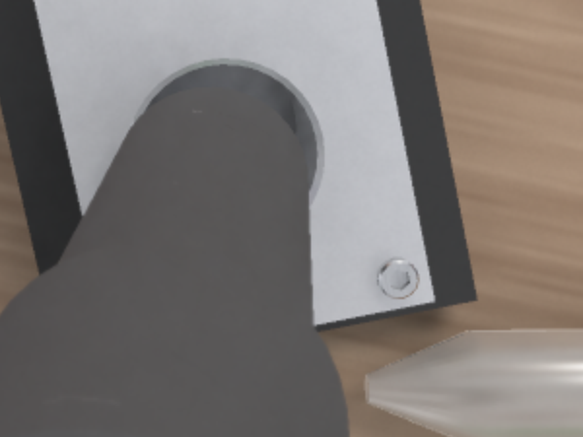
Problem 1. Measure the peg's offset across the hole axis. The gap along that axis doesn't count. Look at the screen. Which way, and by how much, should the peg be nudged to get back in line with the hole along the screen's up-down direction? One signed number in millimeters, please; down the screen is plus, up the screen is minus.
-1.7 mm
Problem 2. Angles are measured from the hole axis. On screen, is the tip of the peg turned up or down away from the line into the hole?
up
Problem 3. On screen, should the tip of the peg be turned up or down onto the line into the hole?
down
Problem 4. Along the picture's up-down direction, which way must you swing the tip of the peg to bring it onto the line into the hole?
Downward
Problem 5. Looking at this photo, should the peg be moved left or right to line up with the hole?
It should be moved right.
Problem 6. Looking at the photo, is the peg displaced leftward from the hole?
Yes
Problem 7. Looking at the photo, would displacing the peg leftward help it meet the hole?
No
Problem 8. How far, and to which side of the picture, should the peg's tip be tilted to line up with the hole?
6° to the left
